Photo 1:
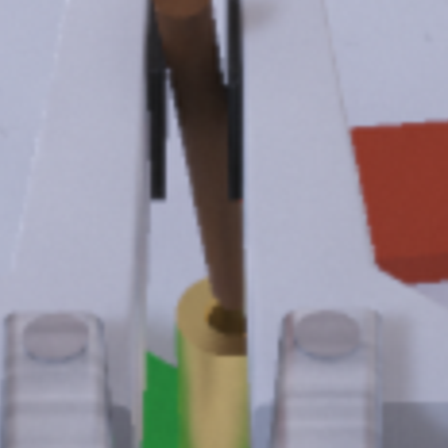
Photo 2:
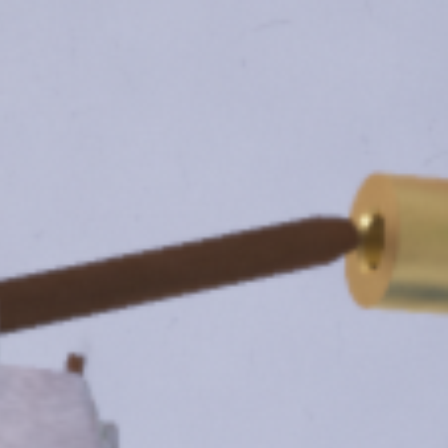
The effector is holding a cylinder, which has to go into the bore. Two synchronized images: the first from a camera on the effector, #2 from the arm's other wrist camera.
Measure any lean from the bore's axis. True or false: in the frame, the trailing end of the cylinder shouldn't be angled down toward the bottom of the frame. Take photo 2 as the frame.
True

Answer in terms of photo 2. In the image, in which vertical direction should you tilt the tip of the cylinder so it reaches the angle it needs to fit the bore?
Down

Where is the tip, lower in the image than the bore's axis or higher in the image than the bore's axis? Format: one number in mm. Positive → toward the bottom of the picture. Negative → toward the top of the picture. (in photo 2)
-0.4

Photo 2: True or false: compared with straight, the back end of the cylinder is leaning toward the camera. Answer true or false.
true
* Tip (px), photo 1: [233, 295]
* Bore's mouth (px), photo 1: [233, 313]
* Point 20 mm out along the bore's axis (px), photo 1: [233, 185]
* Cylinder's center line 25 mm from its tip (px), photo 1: [217, 198]
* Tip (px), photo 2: [347, 234]
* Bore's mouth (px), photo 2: [370, 240]
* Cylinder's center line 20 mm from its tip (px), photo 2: [173, 271]
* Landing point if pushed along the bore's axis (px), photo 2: [368, 236]
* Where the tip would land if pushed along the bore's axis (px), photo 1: [234, 309]
